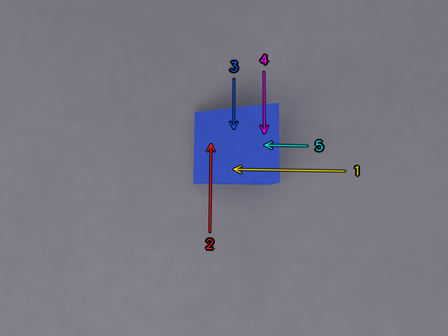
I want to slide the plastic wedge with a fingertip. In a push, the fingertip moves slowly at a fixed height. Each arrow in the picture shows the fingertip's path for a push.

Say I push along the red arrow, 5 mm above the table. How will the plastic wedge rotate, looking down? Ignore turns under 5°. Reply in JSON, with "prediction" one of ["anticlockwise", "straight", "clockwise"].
{"prediction": "clockwise"}
